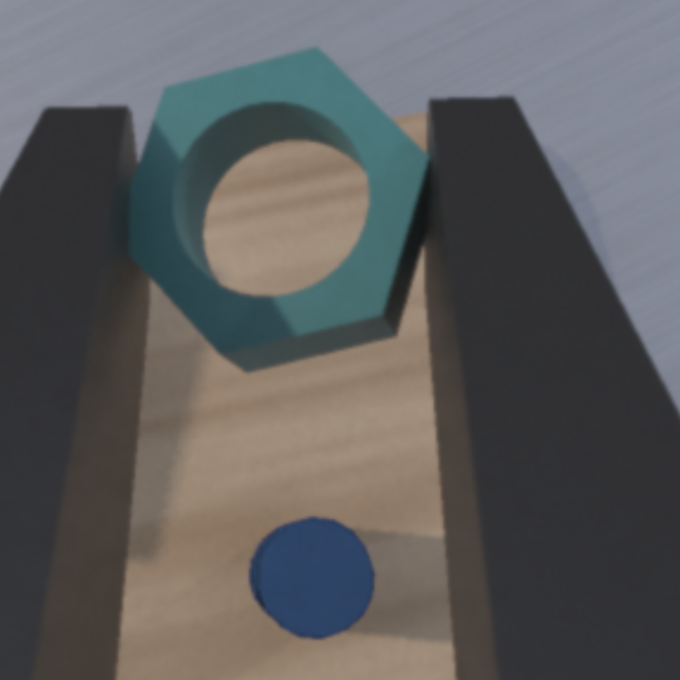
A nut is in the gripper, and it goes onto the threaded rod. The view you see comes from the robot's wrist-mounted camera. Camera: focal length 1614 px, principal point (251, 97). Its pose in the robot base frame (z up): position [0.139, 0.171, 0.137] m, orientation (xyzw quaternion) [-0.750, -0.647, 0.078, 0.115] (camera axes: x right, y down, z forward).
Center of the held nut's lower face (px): (293, 228)
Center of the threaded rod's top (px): (316, 578)
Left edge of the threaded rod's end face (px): (259, 578)
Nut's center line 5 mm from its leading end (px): (276, 205)
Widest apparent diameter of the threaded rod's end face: 120 px
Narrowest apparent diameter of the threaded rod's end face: 114 px
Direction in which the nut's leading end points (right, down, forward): [0.18, 0.29, 0.94]

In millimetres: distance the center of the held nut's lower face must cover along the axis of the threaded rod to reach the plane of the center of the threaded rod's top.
Can't tell exactly when looking along the axis: probably 24 to 36 mm. A look from the side would help.
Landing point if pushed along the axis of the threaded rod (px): (265, 324)
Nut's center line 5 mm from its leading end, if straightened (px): (299, 207)

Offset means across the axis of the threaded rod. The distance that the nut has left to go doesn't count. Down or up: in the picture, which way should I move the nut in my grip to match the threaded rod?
down

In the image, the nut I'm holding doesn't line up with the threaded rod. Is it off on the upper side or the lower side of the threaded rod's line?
upper

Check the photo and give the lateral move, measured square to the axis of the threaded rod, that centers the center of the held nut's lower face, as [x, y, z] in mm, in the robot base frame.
[17.2, 0.8, 0.0]

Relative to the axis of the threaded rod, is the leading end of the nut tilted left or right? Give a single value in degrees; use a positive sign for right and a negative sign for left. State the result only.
12

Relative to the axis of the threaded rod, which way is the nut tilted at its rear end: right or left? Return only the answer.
Left

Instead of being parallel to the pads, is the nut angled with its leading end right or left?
Right

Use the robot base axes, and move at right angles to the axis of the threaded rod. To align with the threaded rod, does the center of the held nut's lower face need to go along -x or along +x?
+x

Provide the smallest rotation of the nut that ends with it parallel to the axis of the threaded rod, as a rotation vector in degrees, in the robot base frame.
[-12, 3, 0]

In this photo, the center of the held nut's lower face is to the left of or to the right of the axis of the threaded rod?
Left

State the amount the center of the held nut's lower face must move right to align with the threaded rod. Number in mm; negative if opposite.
3.4
